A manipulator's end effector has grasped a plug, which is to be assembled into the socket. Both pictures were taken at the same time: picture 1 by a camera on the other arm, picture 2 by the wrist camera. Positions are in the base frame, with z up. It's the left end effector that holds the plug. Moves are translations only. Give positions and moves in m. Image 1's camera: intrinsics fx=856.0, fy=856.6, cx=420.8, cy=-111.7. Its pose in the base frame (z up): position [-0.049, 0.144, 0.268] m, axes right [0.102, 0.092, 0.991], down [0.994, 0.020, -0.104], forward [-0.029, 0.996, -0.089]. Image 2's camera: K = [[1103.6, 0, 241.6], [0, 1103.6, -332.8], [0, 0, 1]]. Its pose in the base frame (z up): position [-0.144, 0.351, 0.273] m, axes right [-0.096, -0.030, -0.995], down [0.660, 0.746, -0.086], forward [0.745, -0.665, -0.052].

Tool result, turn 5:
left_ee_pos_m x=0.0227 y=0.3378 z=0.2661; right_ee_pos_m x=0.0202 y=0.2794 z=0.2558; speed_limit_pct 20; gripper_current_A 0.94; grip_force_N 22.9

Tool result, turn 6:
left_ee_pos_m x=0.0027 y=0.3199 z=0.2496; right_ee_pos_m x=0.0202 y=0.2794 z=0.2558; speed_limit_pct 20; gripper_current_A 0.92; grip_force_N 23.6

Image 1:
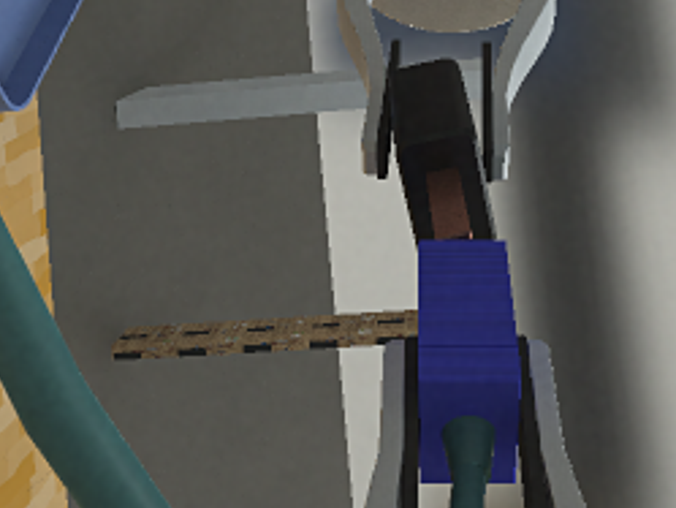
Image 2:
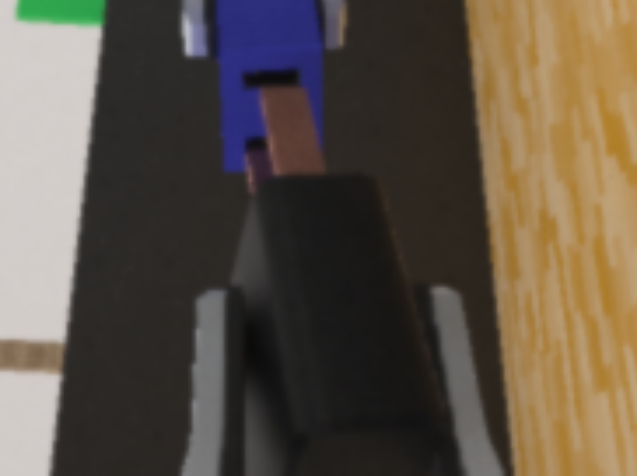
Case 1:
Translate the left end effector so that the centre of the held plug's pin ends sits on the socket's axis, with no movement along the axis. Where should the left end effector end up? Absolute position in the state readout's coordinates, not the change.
x=0.0042 y=0.3206 z=0.2495
